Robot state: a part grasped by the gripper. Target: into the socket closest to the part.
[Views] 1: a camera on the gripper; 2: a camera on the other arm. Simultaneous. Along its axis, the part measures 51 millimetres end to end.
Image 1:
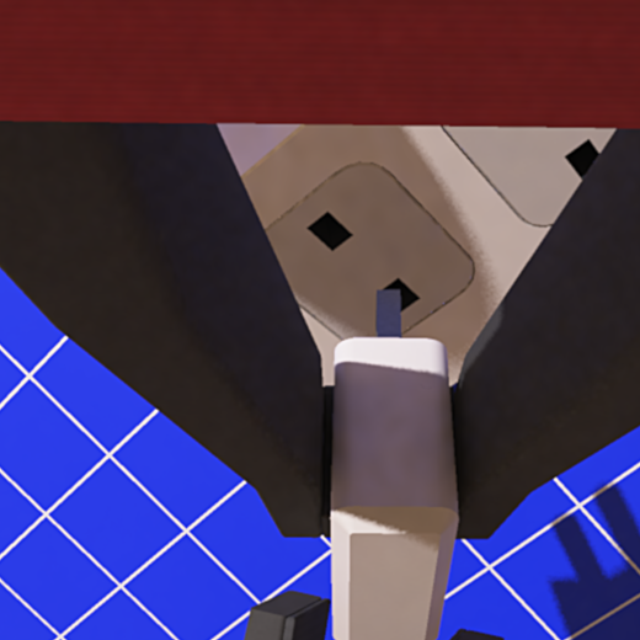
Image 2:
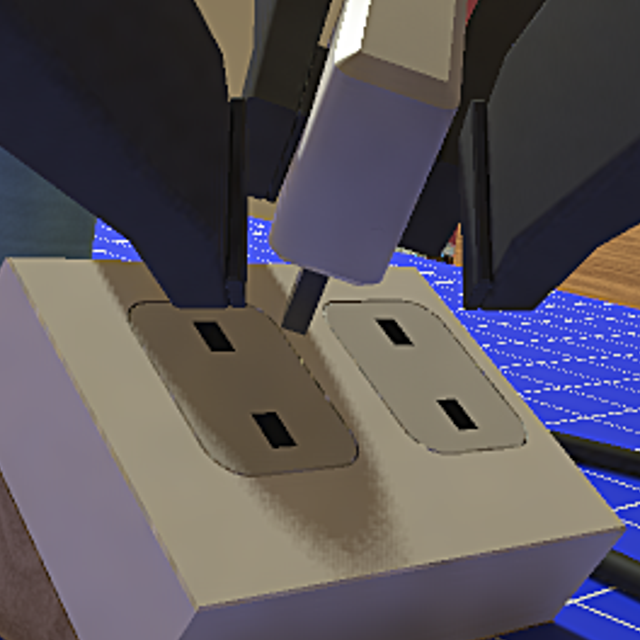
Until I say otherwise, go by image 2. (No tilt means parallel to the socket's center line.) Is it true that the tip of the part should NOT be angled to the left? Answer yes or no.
no

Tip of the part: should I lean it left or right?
Left.

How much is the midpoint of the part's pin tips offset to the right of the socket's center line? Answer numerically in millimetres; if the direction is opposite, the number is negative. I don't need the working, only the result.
0.0

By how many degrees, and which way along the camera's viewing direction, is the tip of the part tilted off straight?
7.1° away from the camera

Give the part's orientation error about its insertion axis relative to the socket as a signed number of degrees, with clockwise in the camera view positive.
39.3°

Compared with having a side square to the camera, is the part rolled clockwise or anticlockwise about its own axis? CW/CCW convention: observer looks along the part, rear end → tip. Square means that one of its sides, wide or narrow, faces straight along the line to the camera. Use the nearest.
Anticlockwise
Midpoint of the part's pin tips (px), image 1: [385, 344]
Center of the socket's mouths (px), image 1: [366, 264]
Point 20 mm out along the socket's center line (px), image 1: [382, 331]
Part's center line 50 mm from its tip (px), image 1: [389, 592]
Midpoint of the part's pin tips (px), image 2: [304, 279]
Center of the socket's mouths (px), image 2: [243, 381]
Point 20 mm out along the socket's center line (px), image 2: [296, 293]
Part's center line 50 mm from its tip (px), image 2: [410, 13]
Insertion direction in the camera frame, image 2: [-0.45, 0.78, 0.43]
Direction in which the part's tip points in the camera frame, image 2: [-0.30, 0.79, 0.53]
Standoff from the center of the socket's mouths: 23.2 mm
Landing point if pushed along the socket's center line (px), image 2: [242, 382]
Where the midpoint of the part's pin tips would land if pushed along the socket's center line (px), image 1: [365, 265]

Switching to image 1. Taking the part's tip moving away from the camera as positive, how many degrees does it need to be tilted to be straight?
3.7°

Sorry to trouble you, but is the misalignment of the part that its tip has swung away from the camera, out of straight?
No
